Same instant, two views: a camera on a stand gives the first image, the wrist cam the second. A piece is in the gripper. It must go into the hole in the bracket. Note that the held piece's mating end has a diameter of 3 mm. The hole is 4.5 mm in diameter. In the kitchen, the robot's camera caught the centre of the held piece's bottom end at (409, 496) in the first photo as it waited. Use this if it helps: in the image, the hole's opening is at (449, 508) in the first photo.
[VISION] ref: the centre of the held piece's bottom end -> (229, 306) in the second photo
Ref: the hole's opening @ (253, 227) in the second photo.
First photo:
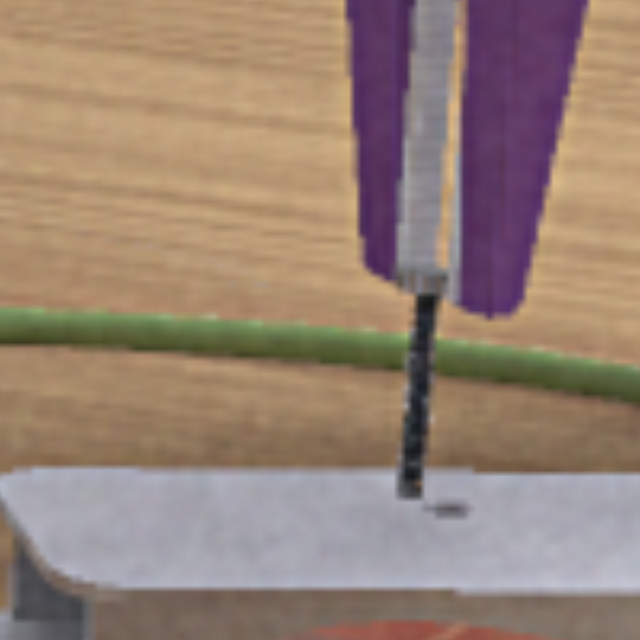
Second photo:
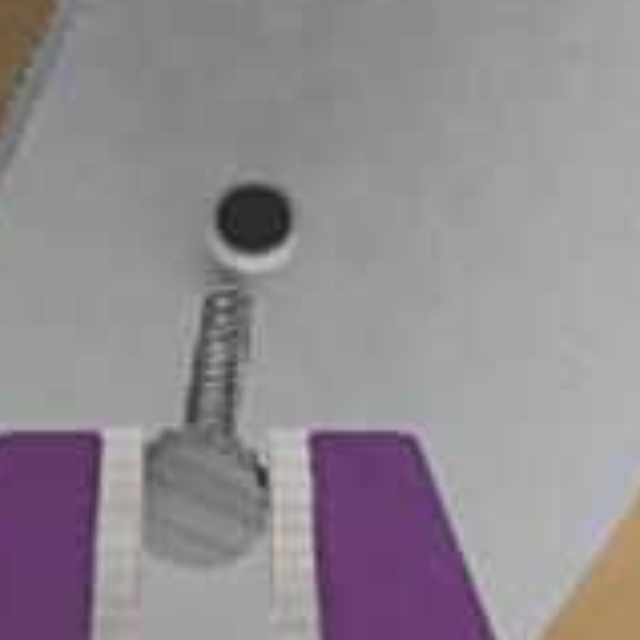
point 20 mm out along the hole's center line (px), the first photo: (464, 319)
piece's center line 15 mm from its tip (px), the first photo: (422, 352)
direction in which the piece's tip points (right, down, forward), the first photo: [-0.07, 0.99, 0.14]
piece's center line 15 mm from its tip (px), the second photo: (208, 427)
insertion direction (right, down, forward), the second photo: [0.02, -0.56, 0.83]
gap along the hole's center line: 1 mm
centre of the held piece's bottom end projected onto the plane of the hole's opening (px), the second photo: (229, 294)
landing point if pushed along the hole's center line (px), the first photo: (408, 509)
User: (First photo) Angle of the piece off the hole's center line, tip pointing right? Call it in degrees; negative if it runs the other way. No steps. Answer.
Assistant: -0.6
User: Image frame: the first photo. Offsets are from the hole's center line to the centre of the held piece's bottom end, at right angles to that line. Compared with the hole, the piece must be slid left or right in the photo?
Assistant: Right
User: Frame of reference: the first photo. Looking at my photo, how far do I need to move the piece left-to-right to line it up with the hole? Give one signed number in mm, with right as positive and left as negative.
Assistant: +4 mm
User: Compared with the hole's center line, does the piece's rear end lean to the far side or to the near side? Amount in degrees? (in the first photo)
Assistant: 4.8 degrees to the far side
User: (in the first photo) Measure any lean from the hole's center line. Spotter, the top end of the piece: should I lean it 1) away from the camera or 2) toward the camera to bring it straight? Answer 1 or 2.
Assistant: 2
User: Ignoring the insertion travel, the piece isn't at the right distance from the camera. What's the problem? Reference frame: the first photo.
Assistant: It's too close to the camera.
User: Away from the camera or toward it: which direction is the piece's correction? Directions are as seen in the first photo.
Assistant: Away from the camera.
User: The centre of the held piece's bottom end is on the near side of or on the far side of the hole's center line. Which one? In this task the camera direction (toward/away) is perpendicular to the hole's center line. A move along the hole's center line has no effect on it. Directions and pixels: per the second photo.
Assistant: far side
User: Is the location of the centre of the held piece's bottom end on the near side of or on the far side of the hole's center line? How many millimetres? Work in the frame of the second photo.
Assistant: 4 mm to the far side
